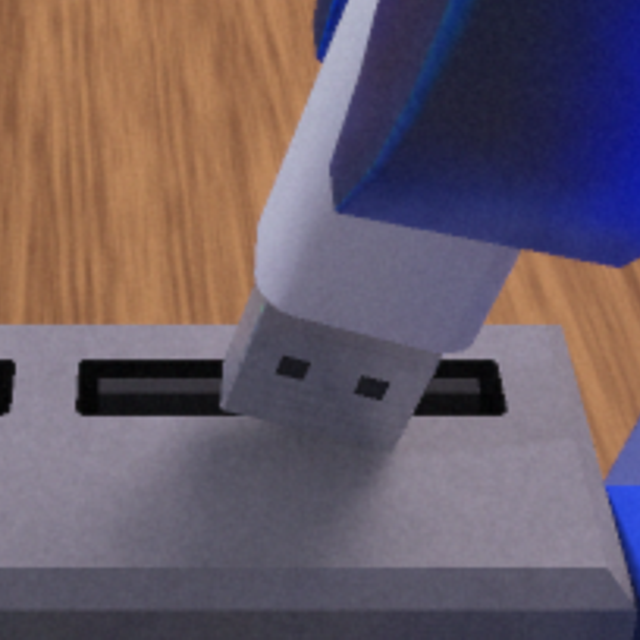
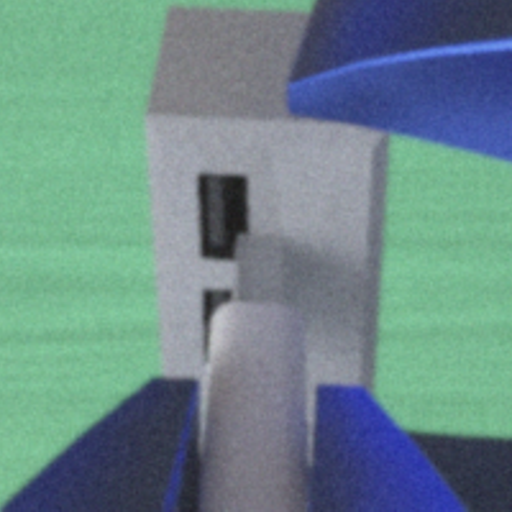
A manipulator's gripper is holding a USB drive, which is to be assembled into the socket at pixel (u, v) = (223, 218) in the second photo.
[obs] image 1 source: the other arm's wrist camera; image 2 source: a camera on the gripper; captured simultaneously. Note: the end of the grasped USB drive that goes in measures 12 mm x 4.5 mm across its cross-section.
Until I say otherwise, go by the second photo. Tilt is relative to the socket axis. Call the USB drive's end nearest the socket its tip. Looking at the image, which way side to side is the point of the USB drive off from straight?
Left
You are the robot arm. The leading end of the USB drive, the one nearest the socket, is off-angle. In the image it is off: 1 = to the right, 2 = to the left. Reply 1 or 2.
2
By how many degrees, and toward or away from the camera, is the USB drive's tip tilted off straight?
15 degrees, away from the camera.
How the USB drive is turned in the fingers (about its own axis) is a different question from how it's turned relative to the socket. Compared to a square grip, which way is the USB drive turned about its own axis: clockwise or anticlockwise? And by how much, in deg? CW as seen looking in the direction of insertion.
Clockwise, 4°
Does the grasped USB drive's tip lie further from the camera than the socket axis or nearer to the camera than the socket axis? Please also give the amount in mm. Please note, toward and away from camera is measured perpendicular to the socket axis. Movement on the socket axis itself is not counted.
Further, 7.2 mm
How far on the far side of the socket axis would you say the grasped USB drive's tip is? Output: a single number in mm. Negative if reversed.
7.2
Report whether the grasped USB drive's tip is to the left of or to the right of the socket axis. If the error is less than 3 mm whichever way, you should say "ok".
Right
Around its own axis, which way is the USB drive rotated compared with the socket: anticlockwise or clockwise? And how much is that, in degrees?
Clockwise, 5°
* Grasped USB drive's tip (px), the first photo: [307, 405]
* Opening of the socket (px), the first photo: [412, 386]
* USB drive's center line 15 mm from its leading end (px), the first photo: [377, 252]
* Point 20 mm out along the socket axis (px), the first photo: [432, 158]
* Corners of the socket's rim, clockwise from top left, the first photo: [318, 358], [496, 358], [509, 415], [324, 415]
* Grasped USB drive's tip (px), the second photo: [255, 284]
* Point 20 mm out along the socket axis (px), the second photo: [199, 395]
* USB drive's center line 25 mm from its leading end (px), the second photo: [251, 468]
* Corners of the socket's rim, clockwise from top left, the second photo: [196, 172], [248, 174], [249, 261], [200, 259]
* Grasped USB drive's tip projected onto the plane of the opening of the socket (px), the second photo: [257, 270]
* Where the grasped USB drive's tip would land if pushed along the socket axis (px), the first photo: [306, 424]
